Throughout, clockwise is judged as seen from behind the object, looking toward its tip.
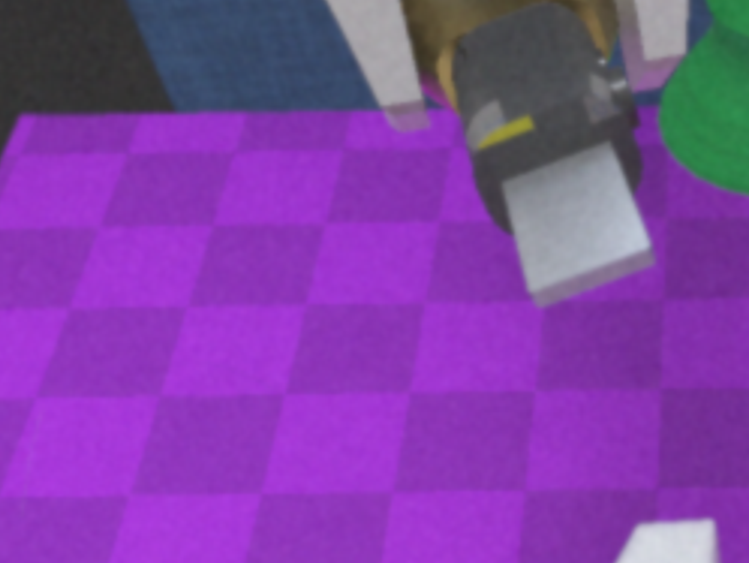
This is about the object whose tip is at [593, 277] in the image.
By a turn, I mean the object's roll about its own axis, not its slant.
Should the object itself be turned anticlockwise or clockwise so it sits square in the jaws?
anticlockwise
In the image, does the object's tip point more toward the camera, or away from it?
toward
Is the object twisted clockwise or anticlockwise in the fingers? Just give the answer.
clockwise
